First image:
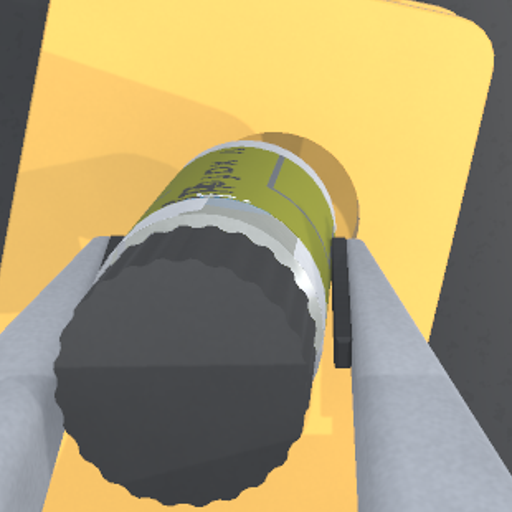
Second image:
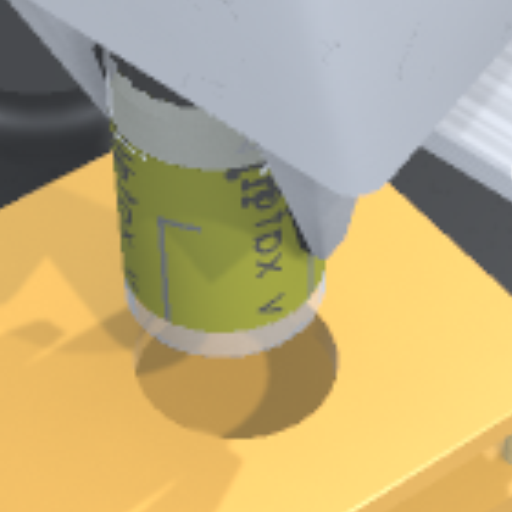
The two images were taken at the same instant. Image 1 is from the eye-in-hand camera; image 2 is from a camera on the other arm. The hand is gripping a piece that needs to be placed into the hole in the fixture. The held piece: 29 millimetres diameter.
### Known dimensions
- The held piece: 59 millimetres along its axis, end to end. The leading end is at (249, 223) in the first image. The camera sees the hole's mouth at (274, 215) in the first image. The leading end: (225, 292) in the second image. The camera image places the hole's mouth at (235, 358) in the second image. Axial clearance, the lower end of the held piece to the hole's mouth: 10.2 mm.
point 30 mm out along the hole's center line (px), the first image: (267, 274)
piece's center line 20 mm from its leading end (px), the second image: (221, 192)
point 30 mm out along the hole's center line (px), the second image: (240, 218)
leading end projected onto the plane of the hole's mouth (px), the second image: (224, 338)
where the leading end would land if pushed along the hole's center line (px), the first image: (252, 206)
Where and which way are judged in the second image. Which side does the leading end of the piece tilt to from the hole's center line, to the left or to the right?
right
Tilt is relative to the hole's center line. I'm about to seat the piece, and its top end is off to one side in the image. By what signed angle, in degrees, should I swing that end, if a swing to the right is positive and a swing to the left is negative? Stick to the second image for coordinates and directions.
3°
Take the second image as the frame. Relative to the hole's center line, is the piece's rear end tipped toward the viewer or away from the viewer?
away
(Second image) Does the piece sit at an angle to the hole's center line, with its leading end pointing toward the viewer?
yes
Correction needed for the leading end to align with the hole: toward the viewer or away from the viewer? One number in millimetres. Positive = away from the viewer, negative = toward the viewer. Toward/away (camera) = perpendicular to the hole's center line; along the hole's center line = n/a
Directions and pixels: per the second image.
-4
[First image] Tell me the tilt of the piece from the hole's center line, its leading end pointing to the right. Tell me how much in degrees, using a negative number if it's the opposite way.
4
